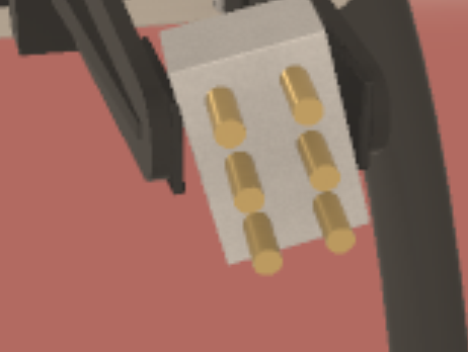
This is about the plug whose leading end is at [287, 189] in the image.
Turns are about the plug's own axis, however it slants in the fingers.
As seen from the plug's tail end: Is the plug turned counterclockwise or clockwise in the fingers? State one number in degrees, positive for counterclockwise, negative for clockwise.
-14
